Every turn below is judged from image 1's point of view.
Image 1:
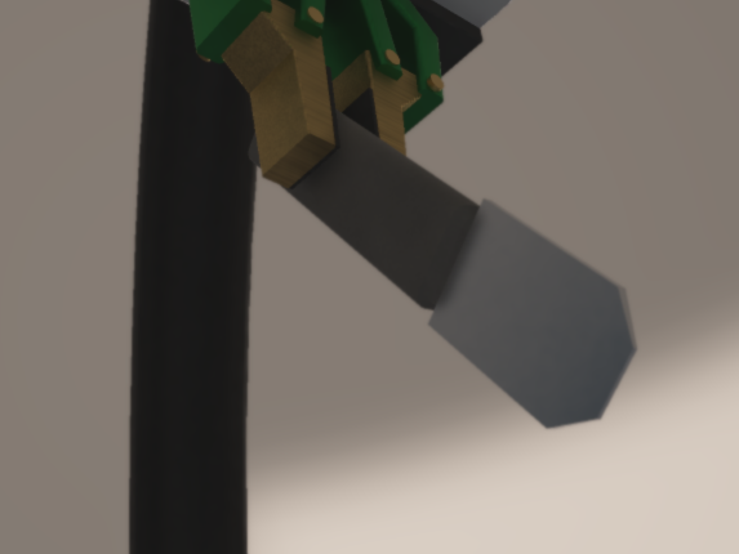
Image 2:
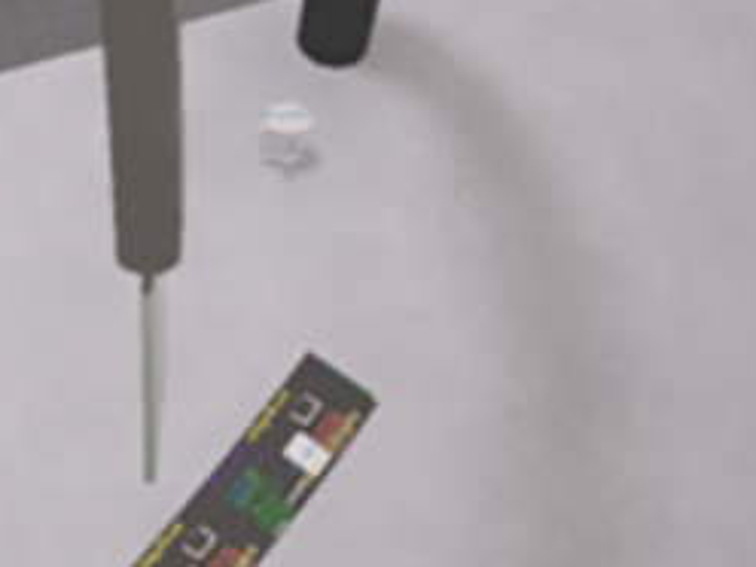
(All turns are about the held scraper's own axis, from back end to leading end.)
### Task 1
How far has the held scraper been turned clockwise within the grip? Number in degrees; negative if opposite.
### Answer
-9
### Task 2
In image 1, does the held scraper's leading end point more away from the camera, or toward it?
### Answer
Toward
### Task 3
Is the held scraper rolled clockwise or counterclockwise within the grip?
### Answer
Counterclockwise
